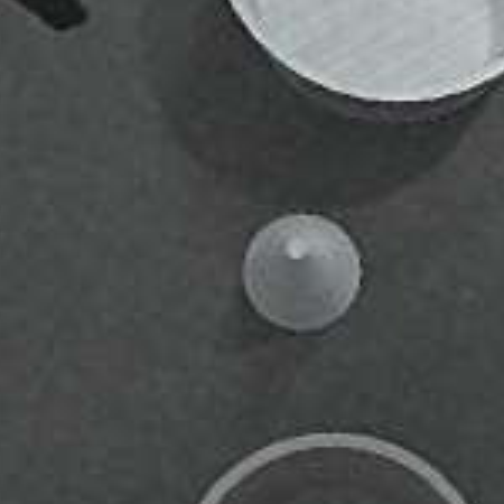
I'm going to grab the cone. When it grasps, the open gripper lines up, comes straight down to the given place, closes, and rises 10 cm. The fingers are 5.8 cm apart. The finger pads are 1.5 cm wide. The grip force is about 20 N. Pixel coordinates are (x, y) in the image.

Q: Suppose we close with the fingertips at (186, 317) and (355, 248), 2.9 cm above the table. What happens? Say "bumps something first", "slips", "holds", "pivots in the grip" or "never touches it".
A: holds
